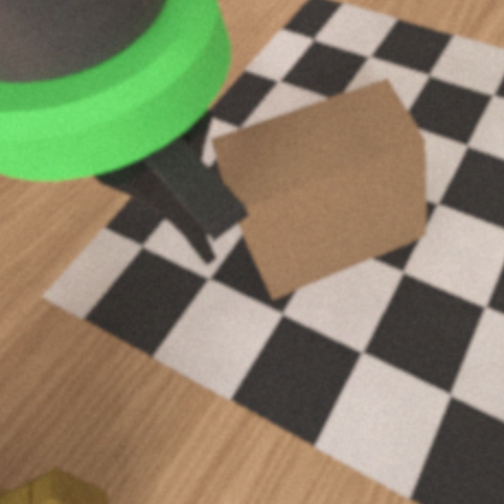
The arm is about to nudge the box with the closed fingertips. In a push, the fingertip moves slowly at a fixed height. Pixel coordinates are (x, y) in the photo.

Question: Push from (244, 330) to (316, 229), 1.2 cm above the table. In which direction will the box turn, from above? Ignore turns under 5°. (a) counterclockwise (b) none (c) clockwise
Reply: c
